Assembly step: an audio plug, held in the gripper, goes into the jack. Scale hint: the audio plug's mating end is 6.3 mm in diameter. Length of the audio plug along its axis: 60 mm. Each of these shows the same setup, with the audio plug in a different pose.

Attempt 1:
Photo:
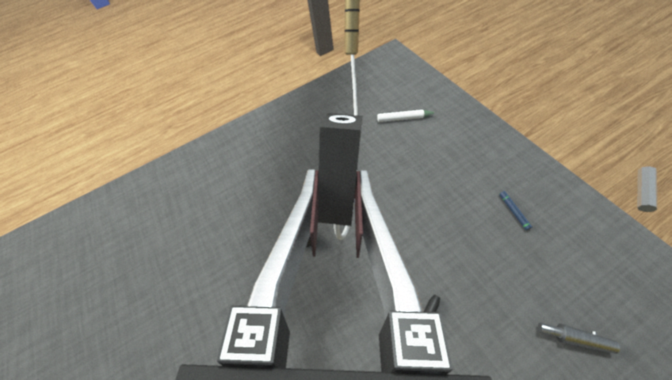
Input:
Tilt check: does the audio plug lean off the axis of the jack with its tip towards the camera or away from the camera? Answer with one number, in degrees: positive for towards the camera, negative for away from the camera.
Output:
+1.4

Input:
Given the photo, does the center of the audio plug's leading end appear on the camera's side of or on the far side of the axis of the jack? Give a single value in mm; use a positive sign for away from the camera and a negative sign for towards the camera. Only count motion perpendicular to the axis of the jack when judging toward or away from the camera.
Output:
+7.1

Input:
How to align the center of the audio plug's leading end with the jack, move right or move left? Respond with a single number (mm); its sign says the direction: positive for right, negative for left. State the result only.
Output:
-2.1

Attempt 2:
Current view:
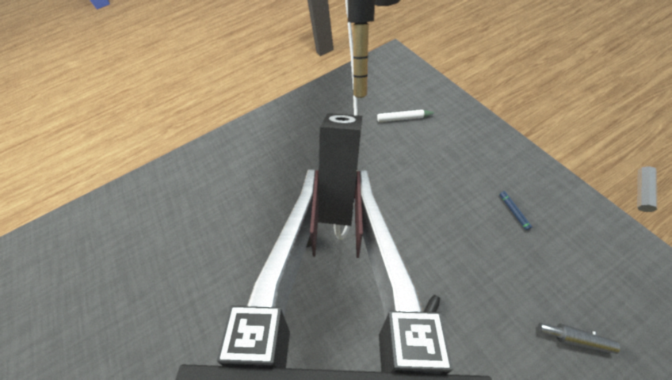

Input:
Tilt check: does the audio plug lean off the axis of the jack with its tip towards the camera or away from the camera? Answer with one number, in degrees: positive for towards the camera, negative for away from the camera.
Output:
-4.8

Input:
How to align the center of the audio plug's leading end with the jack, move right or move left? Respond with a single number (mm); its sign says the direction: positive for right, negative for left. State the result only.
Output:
-7.6

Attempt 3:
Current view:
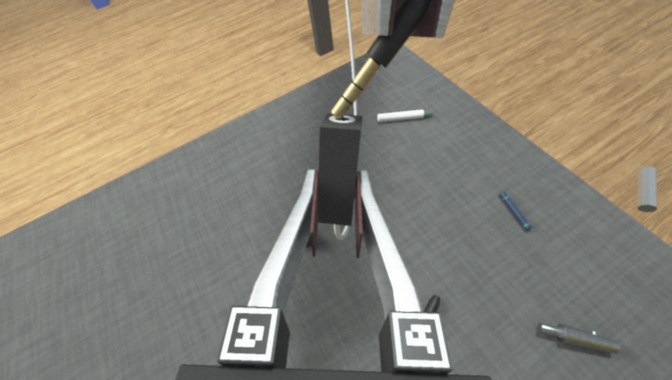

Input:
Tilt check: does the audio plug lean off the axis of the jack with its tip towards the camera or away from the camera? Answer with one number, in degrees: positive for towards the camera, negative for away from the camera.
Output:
+2.2

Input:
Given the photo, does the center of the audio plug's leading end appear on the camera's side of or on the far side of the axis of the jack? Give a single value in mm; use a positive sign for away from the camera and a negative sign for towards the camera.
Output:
-1.0

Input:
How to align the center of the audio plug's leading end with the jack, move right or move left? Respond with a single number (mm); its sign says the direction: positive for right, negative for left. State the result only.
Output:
+3.4

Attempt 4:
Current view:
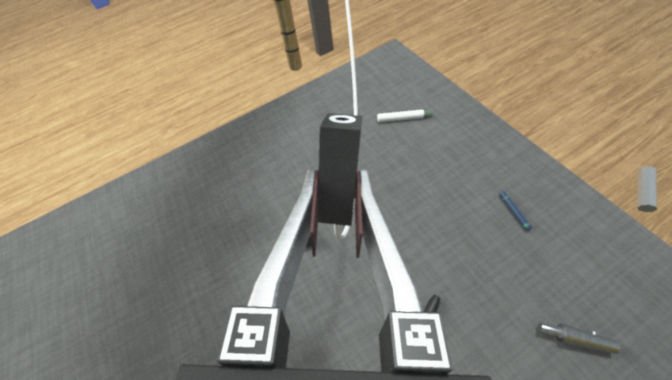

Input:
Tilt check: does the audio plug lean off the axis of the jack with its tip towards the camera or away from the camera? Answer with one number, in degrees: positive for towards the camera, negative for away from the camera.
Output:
-20.3

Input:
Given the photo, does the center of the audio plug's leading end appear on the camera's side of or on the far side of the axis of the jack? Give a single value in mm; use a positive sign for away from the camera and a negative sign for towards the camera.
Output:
+11.2

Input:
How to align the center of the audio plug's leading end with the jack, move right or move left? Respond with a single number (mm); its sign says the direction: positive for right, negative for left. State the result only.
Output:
+22.6

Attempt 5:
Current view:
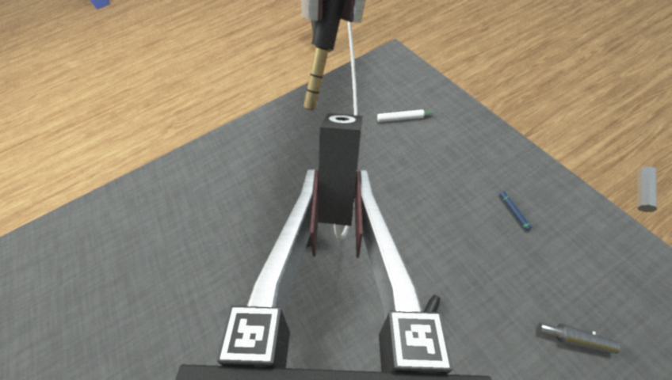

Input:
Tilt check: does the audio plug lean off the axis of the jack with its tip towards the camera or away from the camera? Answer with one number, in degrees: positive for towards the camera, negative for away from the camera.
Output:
+0.6

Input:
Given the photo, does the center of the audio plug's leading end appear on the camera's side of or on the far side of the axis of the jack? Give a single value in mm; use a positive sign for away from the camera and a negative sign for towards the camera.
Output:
+14.3

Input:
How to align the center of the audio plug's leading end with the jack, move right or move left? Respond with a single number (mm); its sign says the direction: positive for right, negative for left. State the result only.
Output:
+16.7
